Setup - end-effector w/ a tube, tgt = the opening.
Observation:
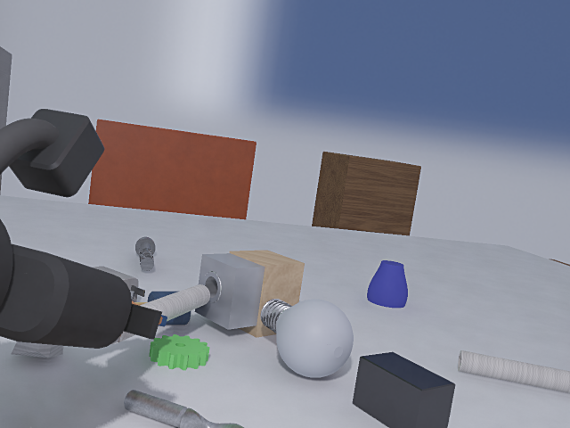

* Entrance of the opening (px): (211, 287)
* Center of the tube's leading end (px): (200, 294)
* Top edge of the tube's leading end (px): (199, 284)
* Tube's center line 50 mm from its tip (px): (172, 306)
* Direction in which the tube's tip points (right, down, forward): [0.29, -0.04, 0.96]
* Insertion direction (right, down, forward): [0.72, 0.02, 0.69]
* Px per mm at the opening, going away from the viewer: 0.7
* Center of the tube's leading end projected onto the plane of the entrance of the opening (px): (212, 293)
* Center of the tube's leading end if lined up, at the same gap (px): (199, 288)
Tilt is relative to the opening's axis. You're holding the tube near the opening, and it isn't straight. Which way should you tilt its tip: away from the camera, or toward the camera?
toward
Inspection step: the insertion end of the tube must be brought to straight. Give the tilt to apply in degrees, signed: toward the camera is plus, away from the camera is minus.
29°
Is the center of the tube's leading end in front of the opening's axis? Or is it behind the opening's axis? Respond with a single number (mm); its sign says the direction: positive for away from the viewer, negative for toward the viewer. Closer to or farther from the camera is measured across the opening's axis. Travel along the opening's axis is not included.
-1.3
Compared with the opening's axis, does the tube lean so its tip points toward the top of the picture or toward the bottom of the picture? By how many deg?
Up, 7 degrees
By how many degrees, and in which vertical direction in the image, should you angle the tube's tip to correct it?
7° down
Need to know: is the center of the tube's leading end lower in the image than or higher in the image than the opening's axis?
Lower
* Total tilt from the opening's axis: 30 degrees
